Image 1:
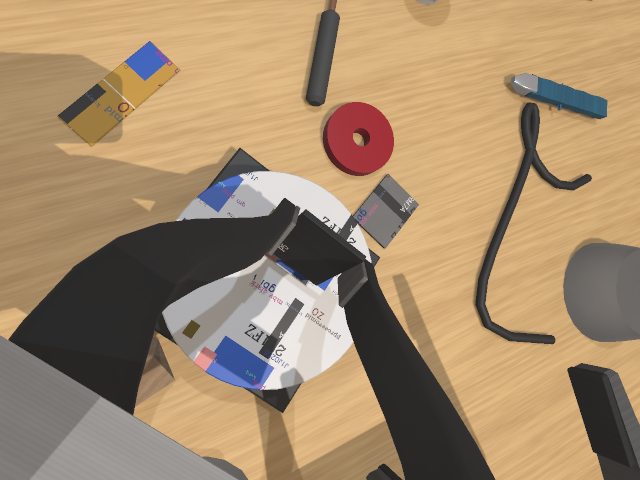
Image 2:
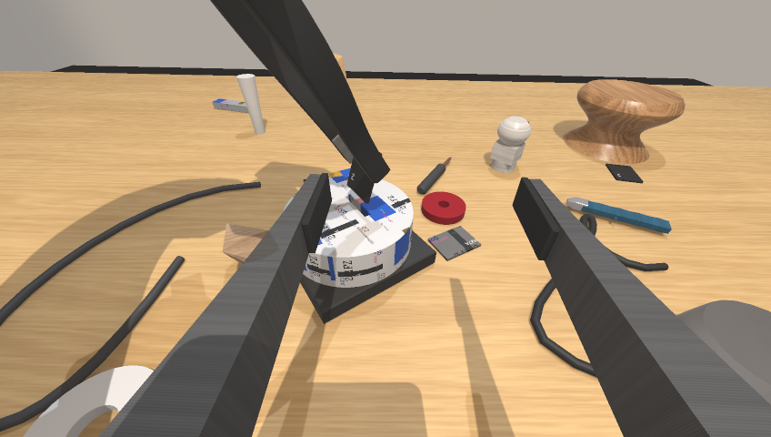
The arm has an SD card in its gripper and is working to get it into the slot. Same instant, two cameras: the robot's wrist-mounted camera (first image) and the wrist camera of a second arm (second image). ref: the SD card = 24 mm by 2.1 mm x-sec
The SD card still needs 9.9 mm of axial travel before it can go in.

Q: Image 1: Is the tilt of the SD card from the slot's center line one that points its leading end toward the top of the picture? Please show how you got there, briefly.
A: Leading end at [291, 264]
30 mm back along its center line: [332, 237]
If it were straight, that would be at [317, 260]
The difference has a component of 23.6 px toward the top of the picture
At about 3.3 px/mm, that's 23.6 / 3.3 = 7.2 mm
Its rear end leans asin(7.2 / 30) = 14° that way, so its leading end points toward the bottom of the picture
Final answer: No
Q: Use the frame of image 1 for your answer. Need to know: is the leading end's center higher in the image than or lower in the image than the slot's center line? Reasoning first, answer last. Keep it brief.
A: Leading end at [291, 264], slot at [282, 261]
Gap along the axis ≈ 9.9 mm
Pushed straight in, it lands at [285, 265]
Its miss has a component of 3.9 px toward the bottom of the picture
Scale that way ≈ 2.59 px/mm
Offset = 3.9 / 2.59 = 1.5 mm
Final answer: Lower
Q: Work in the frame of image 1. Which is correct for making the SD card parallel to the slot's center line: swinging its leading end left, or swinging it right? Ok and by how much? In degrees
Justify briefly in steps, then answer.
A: Leading end at [291, 264]
30 mm back along its center line: [332, 237]
If it were straight, that would be at [317, 260]
The difference has a component of 16.9 px right
At about 3.13 px/mm, that's 16.9 / 3.13 = 5.4 mm
Its rear end leans asin(5.4 / 30) = 10° that way, so its leading end points left
Final answer: Right, 10°
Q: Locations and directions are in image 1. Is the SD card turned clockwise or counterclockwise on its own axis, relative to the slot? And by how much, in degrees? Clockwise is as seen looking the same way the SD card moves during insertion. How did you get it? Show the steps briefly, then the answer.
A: Across its leading end, its midline runs from [265, 245] to [317, 283]
Matched to the slot, that would run from [265, 245] to [317, 283]
So it's rolled about 0°
Final answer: 0°
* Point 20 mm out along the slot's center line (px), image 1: [295, 258]
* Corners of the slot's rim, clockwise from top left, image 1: [258, 237], [311, 276], [305, 285], [252, 246]
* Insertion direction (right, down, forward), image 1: [-0.31, 0.10, 0.94]
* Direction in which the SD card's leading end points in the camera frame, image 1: [-0.47, 0.32, 0.82]
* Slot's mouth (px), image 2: [357, 204]
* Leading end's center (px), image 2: [357, 193]
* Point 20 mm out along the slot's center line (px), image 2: [355, 178]
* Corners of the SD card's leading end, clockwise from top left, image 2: [346, 184], [349, 184], [368, 203], [365, 203]
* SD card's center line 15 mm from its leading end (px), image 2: [362, 172]
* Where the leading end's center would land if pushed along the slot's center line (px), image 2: [358, 206]
